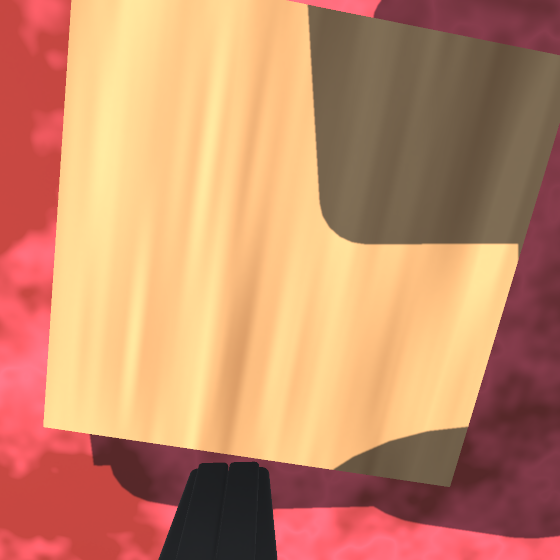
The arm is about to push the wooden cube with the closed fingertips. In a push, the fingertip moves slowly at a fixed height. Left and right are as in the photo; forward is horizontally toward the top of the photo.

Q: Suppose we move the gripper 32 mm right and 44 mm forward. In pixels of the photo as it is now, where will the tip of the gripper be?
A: (402, 306)

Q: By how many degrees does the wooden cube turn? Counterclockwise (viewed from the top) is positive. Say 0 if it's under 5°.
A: 37
